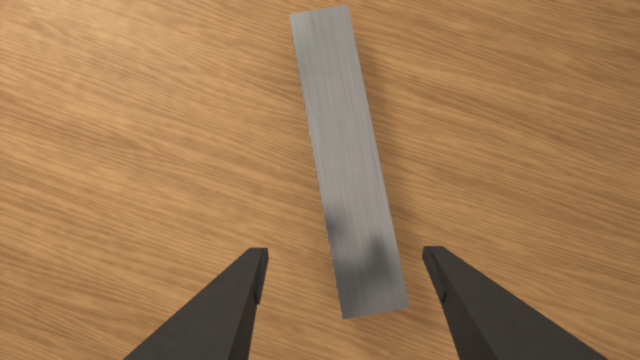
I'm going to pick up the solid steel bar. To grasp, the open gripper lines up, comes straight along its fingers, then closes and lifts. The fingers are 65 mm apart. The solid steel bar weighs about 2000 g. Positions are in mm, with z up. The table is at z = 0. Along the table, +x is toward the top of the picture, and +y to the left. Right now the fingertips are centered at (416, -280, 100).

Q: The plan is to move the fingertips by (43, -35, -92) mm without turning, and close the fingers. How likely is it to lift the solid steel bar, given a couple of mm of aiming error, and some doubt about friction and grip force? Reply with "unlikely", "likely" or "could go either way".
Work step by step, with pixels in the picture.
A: Open fingertips: (339, 181) and (430, 180)
Their height above the table: 8 mm
Way in: a finger hits the solid steel bar at (340, 205).
Answer: unlikely

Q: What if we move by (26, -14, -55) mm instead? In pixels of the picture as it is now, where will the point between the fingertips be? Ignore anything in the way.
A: (361, 199)

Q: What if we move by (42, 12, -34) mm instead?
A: (317, 167)

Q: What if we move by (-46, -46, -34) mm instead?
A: (433, 340)

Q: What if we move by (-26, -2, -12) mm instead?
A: (349, 308)
